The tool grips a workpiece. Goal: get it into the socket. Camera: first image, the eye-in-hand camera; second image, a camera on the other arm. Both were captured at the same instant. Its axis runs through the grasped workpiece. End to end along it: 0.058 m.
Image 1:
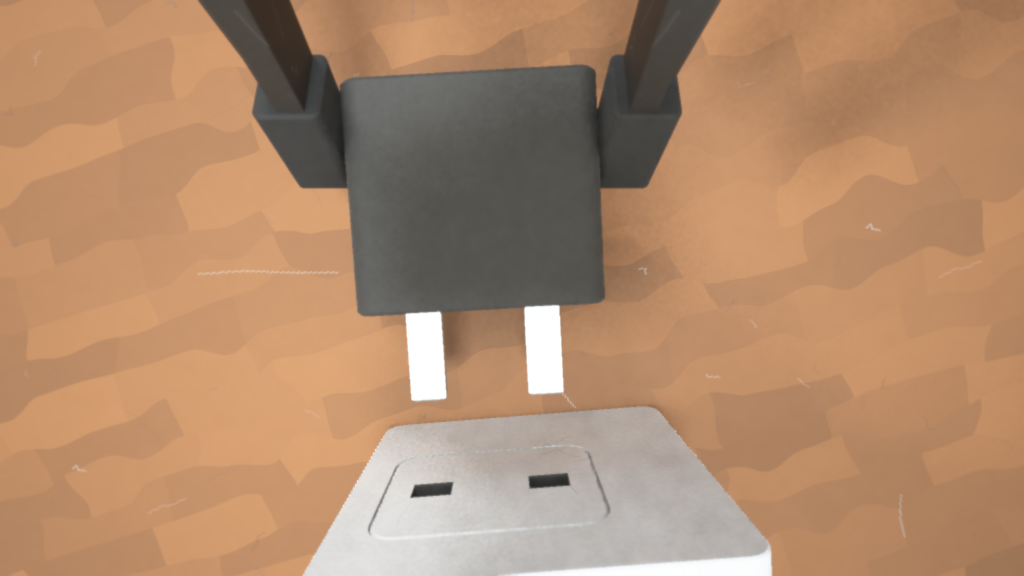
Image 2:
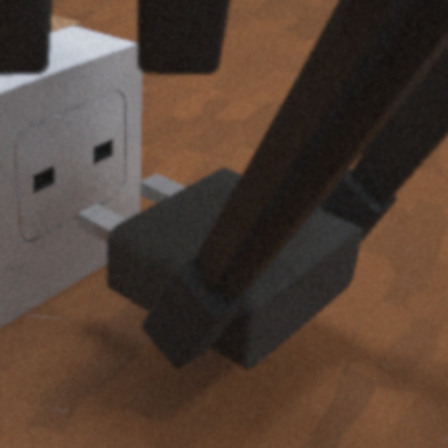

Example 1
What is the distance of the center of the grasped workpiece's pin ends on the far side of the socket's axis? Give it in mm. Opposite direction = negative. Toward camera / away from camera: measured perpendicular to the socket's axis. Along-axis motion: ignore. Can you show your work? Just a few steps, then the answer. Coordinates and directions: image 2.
Image 2: tip at [117, 198], socket at [74, 165]
Image 1: tip at [487, 395], socket at [490, 485]
Let g be the gap along the axis, d the offset away from image 2's camera, and s the offset downward in image 2
s ≈ 3.4 mm
In image 2 it looks 13.4 mm out along the axis: 0.77 g + 0.64 d - 0.01 s = 13.4
In image 1 it looks 1.0 mm across the axis (right is positive): -0.76 d + 0.65 s = 1.0
Solving: g = 16.1 mm, d = 1.6 mm
Final answer: 1.6

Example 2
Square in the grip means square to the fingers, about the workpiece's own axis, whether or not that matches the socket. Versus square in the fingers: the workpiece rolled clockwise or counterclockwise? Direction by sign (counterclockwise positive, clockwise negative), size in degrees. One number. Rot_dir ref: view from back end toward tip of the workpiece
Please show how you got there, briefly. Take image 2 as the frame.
Across its tip, its midline runs from [117, 205] to [117, 191]
Square in the fingers, that would run from [117, 205] to [117, 191]
So it's rolled about 0°
Final answer: 0

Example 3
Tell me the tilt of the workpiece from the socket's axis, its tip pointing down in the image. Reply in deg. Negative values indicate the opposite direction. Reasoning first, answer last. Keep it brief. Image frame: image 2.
Tip at [117, 198]
50 mm back along its center line: [279, 281]
If it were straight, that would be at [283, 272]
The difference has a component of 9.3 px down in the image
At about 4.53 px/mm, that's 9.3 / 4.53 = 2.1 mm
Its back end leans asin(2.1 / 50) = 2° that way, so its tip points up in the image
Final answer: -2

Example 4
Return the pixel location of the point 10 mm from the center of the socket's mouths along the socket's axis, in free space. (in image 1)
[485, 433]

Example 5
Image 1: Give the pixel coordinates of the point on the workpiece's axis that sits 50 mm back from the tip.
[472, 128]

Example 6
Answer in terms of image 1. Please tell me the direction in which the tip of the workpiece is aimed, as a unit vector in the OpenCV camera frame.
[0.06, 1.00, 0.08]

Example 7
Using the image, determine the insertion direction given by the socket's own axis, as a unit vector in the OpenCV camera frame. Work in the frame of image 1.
[0.08, 0.99, 0.11]

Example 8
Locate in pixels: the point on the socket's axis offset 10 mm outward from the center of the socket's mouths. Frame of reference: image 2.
[101, 176]

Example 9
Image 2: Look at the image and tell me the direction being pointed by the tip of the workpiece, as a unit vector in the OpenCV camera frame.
[-0.73, -0.38, 0.57]

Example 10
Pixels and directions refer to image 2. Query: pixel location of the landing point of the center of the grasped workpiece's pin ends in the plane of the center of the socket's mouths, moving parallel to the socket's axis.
[72, 178]

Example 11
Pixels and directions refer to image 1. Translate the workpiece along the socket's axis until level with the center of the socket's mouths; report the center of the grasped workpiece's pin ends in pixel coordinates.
[495, 476]
